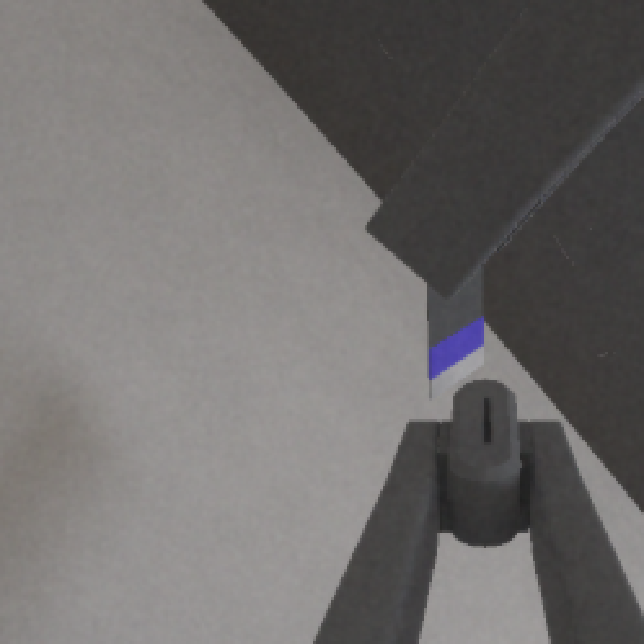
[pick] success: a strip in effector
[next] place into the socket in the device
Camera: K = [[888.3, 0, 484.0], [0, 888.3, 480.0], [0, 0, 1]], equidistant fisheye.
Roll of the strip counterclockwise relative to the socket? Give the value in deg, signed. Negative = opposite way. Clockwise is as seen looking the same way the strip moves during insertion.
-31.5
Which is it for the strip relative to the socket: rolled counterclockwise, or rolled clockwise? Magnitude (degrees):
Clockwise, 31.5°
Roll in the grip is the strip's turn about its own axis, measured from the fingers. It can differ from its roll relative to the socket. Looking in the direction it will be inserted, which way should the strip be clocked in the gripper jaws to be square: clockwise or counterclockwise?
Counterclockwise
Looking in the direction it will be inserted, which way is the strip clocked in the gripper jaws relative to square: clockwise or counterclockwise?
Clockwise
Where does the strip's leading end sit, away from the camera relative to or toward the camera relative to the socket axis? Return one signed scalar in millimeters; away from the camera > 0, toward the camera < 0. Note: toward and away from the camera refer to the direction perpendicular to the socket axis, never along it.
0
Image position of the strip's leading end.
(457, 381)
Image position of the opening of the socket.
(486, 418)
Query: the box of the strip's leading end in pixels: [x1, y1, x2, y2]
[430, 364, 482, 399]
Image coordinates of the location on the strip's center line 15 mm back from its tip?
(456, 306)
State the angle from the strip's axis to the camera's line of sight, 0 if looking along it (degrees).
63.8°
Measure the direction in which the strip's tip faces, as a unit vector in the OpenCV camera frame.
[0.00, 0.84, 0.54]
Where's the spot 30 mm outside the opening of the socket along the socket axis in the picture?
(487, 269)
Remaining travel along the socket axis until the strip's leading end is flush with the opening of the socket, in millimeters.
8 mm
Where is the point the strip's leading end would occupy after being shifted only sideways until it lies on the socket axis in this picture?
(487, 380)
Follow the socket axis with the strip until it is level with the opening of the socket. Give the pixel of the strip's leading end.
(457, 419)
